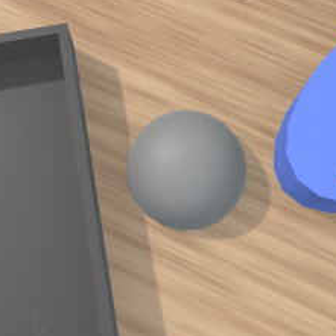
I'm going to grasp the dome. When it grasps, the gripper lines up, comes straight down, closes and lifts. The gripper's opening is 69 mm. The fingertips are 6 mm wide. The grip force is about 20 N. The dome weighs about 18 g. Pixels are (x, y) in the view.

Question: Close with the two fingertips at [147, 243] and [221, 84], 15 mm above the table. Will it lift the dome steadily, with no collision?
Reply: No.
